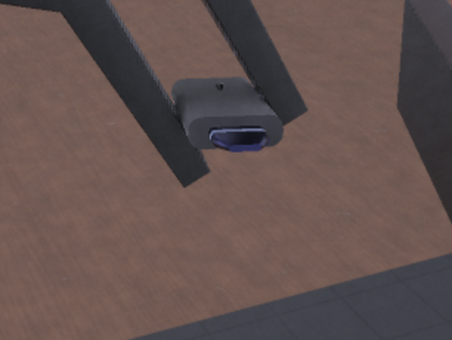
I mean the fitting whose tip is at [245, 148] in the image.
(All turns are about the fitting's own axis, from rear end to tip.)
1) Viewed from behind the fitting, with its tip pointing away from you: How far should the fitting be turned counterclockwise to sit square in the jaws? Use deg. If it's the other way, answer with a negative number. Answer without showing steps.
-30

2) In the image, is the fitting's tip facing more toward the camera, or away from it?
Toward
